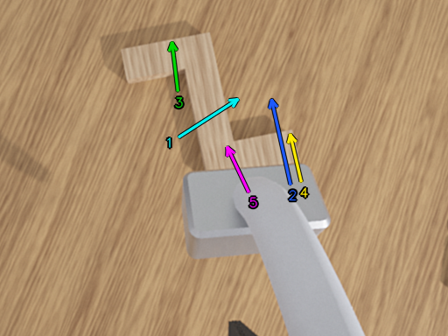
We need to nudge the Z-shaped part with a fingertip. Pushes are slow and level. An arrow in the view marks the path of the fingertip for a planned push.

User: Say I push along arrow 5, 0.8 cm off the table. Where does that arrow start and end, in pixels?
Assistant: From (248, 191) to (227, 147)

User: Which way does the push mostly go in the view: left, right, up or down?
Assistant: up

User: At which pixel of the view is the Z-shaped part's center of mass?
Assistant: (208, 106)

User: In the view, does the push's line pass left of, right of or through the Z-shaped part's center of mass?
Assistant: Through it

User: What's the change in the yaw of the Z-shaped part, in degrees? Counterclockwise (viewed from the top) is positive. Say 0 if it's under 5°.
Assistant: 0
